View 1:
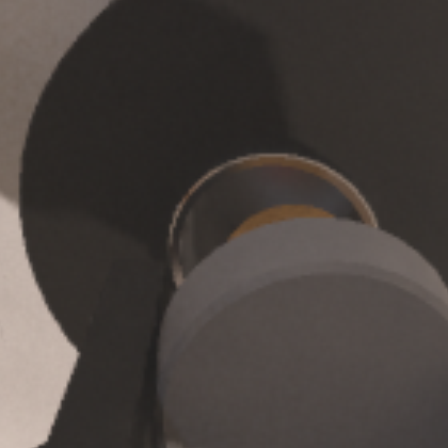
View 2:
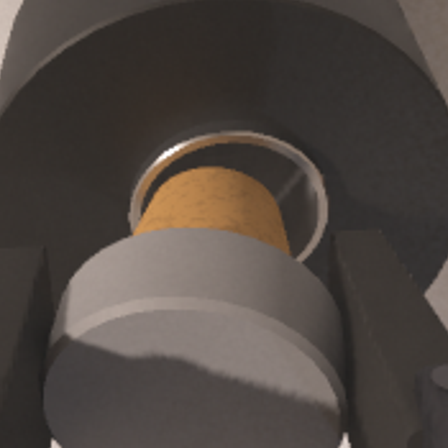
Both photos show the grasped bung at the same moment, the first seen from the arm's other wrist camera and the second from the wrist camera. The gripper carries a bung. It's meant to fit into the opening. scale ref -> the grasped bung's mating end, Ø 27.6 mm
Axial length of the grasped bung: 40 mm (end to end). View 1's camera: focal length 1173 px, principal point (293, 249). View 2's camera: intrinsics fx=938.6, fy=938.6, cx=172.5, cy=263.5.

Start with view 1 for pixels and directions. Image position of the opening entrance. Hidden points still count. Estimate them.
(274, 256)

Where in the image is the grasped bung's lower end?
(290, 271)

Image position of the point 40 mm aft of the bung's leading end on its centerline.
(322, 416)

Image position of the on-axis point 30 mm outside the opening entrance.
(262, 351)

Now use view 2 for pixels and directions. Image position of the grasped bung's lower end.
(214, 223)

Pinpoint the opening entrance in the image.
(229, 218)

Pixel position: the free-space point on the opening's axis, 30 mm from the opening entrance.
(244, 353)

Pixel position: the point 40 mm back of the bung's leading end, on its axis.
(189, 418)

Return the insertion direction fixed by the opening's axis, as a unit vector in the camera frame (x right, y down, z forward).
[-0.02, -0.64, 0.76]

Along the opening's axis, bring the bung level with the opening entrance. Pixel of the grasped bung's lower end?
(213, 213)

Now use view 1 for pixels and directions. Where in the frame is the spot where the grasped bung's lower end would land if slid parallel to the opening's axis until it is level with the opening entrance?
(291, 264)

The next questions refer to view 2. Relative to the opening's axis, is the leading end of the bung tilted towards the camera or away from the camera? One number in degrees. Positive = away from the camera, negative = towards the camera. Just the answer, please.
1

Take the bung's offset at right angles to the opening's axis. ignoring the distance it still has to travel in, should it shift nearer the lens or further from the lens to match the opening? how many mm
further from the lens, 1 mm

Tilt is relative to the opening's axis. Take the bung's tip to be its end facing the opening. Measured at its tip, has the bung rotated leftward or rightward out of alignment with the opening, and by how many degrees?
Rightward, 7°

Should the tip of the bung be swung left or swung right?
It should be swung left.

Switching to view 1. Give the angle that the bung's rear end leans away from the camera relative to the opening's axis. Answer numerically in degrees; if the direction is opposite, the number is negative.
0

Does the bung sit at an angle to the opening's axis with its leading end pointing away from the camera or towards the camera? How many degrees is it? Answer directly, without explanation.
0 deg

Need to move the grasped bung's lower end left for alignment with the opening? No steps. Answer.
yes

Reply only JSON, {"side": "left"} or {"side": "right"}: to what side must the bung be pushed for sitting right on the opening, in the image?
{"side": "left"}
